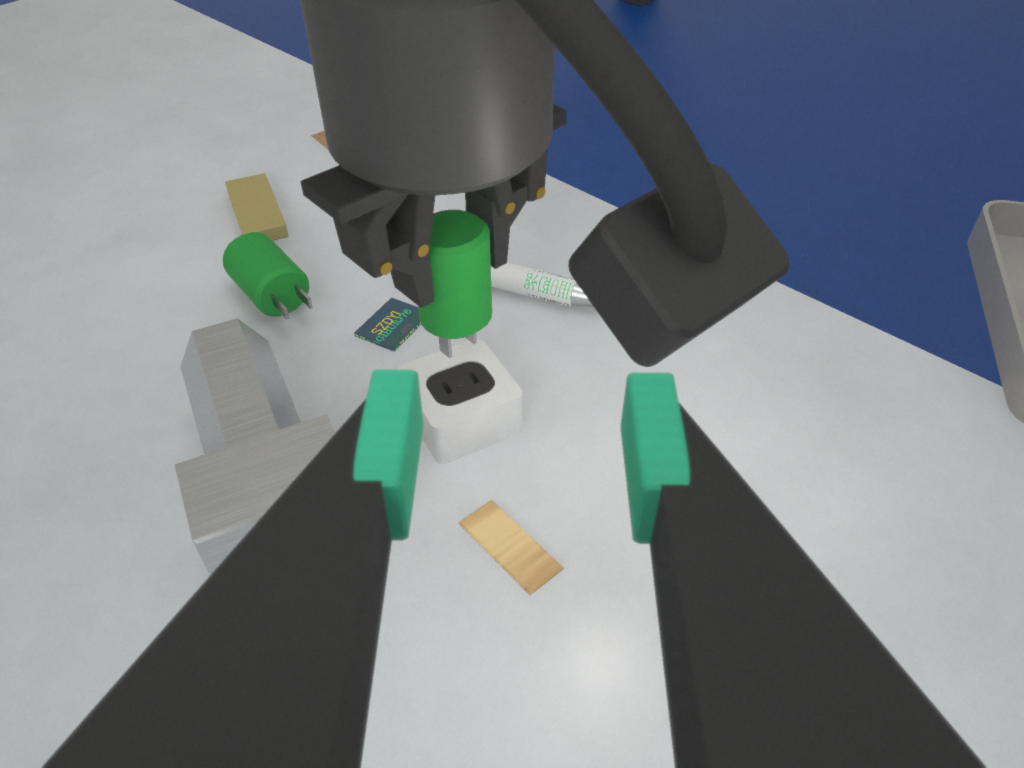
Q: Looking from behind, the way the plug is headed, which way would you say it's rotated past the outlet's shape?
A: Counterclockwise.
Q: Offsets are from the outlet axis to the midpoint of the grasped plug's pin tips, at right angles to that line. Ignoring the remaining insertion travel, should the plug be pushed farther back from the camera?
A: No.
